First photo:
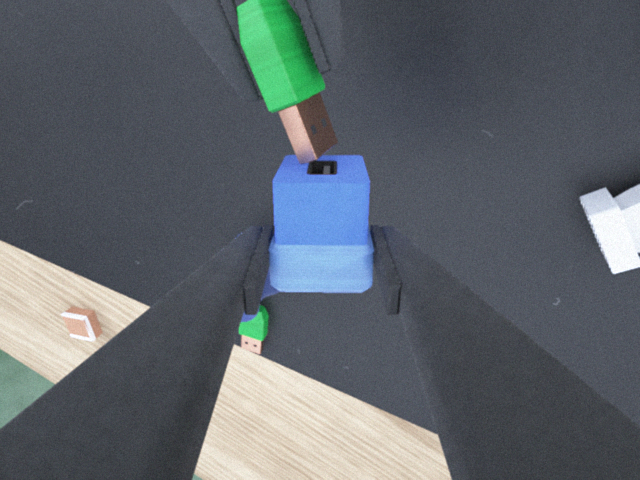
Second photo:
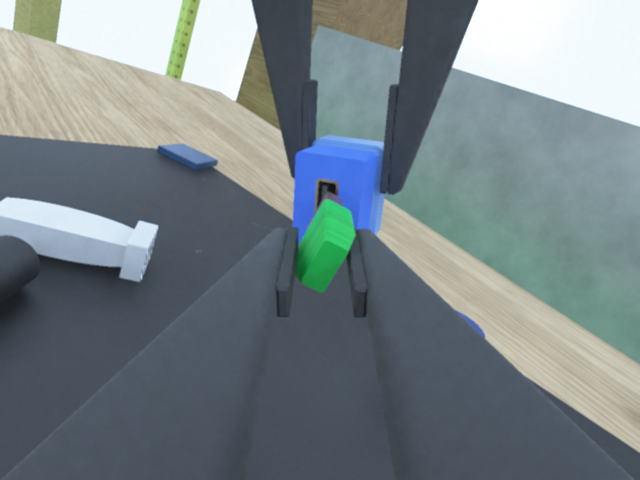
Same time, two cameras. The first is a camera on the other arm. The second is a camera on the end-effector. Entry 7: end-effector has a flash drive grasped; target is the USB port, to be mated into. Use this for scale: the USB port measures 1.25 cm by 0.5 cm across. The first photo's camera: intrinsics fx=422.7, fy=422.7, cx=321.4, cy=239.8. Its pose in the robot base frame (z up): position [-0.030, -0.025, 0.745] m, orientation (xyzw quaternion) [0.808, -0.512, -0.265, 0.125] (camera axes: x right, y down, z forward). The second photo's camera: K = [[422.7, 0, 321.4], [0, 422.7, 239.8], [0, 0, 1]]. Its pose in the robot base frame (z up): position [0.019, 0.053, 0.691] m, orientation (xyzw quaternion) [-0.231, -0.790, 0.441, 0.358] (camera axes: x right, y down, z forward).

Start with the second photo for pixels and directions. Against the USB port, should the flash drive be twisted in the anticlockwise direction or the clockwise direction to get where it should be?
anticlockwise
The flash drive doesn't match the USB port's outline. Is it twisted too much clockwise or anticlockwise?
clockwise
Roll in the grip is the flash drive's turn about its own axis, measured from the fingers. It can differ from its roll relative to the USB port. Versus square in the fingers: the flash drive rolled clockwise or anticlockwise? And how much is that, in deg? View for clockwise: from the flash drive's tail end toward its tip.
clockwise, 28.0°
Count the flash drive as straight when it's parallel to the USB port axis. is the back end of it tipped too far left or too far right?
right
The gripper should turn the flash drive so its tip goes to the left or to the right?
So the tip goes to the right.
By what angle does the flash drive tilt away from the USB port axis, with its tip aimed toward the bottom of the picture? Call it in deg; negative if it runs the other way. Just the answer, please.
-1.3
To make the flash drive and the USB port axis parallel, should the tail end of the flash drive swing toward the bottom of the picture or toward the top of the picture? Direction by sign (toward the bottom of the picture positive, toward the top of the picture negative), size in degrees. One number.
-1.3
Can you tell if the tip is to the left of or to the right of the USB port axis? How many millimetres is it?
right, 1 mm
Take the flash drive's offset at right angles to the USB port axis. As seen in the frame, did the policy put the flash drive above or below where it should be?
Below
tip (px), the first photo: (319, 153)
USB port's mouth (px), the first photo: (322, 167)
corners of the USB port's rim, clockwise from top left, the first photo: (312, 161), (333, 161), (333, 174), (309, 174)
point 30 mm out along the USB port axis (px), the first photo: (322, 13)
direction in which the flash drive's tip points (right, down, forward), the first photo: [0.36, 0.86, 0.36]
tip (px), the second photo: (323, 213)
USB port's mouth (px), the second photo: (325, 204)
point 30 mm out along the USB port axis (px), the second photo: (274, 242)
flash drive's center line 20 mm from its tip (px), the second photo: (324, 243)
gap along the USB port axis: 3 mm
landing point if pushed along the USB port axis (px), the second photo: (327, 210)
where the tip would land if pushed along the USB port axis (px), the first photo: (319, 165)
